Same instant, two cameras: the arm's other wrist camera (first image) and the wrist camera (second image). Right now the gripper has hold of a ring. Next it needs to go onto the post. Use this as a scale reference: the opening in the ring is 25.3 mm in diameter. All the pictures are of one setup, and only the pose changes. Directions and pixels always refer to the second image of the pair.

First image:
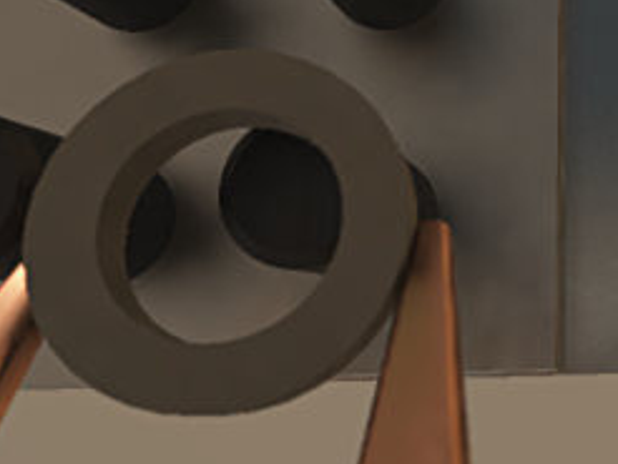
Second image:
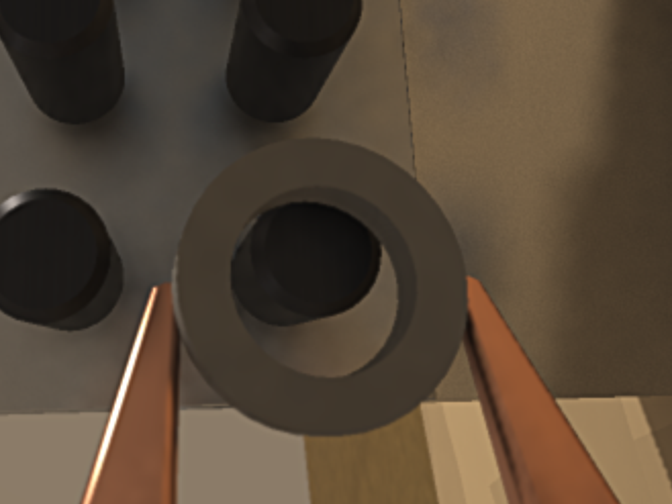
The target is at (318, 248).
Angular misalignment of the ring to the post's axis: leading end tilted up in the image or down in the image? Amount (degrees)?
down, 5°
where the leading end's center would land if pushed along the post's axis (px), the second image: (301, 292)
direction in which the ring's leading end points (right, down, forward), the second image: [-0.12, 0.35, 0.93]

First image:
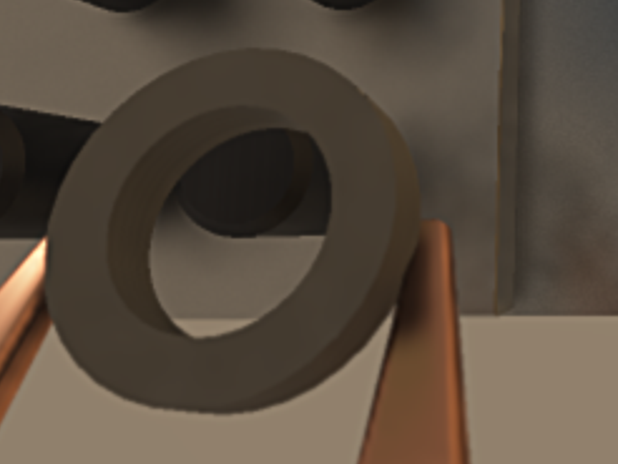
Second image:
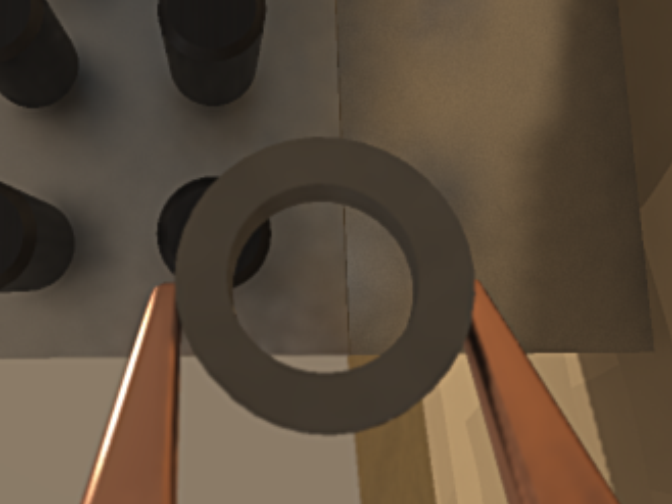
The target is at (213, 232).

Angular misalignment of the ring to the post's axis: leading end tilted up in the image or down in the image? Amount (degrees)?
down, 13°
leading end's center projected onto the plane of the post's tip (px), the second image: (301, 285)
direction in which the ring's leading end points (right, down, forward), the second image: [0.12, 0.40, 0.91]

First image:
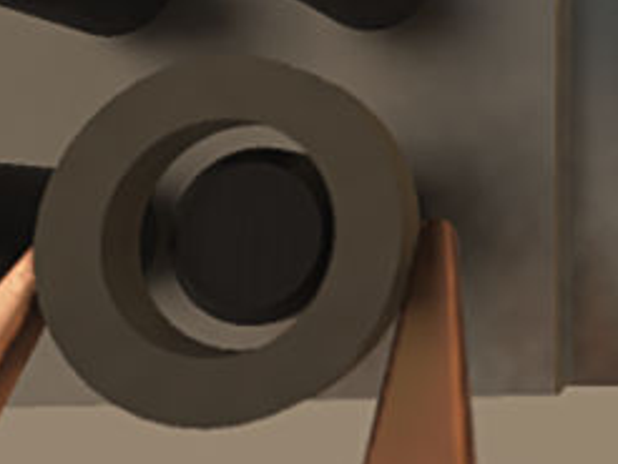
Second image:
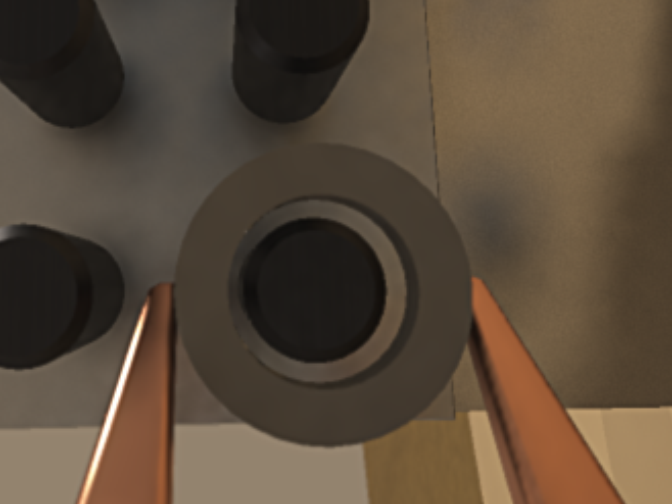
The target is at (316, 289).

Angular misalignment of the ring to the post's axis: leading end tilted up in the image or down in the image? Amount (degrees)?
0°
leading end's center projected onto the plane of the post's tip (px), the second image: (316, 289)
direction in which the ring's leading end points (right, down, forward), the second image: [0.01, 0.18, 0.98]

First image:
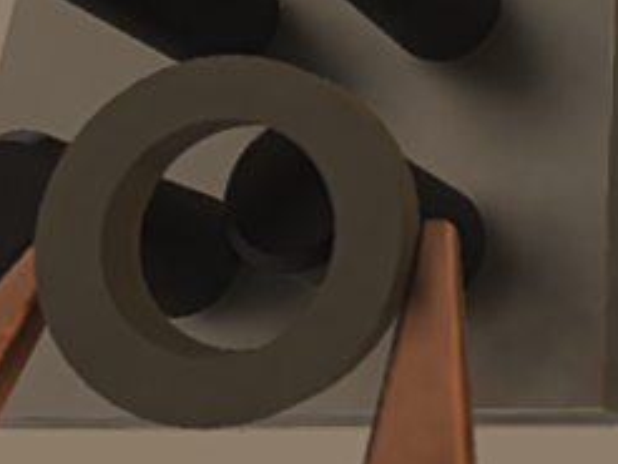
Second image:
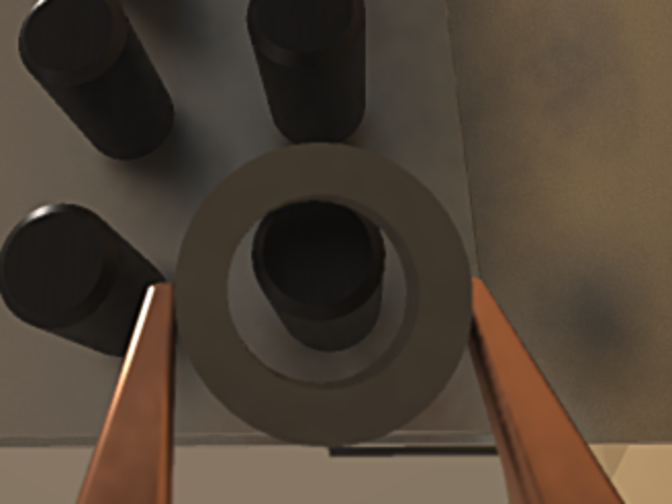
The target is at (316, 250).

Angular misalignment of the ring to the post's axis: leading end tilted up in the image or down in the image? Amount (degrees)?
up, 11°
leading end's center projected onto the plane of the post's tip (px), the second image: (319, 298)
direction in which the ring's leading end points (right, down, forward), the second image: [0.01, 0.18, 0.98]

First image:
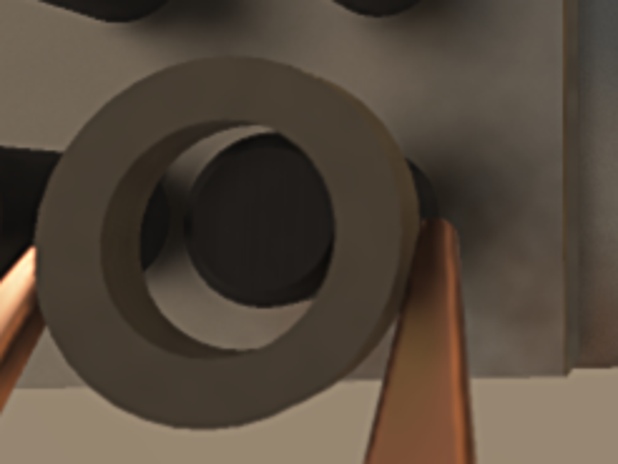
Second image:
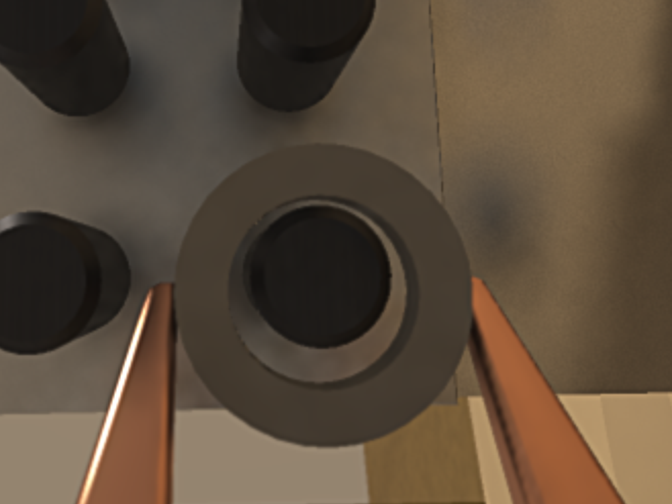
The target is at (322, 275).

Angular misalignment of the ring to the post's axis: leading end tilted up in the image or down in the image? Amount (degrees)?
0°
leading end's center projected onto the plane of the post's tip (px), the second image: (315, 289)
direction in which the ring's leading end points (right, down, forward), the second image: [0.01, 0.17, 0.99]
